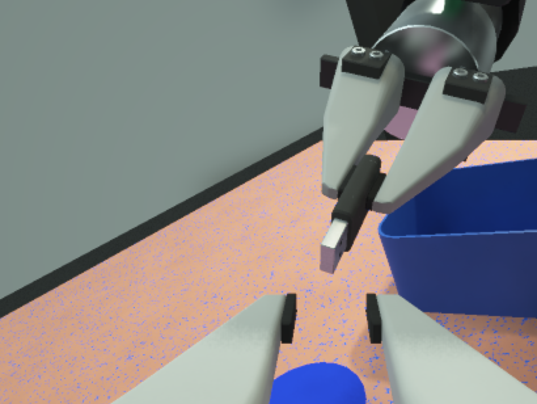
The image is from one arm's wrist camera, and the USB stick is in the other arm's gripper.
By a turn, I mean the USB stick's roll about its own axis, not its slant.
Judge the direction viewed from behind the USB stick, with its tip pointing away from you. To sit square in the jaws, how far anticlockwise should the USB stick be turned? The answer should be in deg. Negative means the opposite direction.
0
